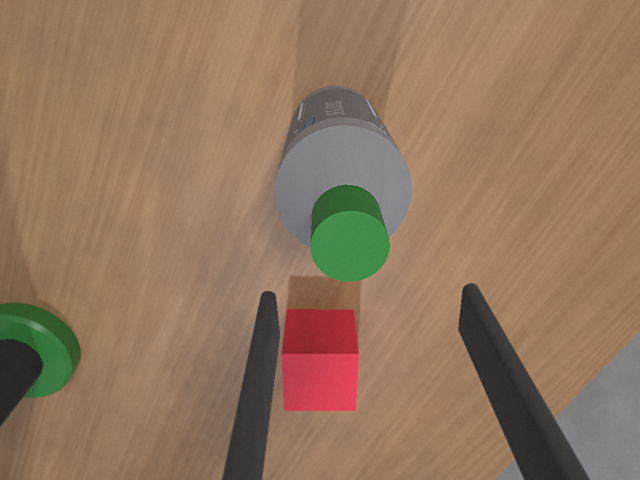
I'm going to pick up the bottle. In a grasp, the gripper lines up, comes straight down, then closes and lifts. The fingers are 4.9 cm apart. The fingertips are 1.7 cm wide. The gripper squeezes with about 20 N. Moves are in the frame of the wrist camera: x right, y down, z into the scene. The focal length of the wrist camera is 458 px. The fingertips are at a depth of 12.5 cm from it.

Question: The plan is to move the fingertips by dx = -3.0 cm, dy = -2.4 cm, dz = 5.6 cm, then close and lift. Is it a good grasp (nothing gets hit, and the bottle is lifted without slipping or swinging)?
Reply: No

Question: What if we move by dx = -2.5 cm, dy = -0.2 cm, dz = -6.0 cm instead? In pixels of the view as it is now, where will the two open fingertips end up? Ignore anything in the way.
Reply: (59, 367) and (408, 355)

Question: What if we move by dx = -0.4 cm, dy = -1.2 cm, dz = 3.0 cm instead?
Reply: (276, 263) and (421, 258)

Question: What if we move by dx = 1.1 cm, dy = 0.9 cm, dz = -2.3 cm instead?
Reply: (320, 373) and (543, 366)

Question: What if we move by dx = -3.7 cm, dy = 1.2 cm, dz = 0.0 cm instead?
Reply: (143, 359) and (323, 352)
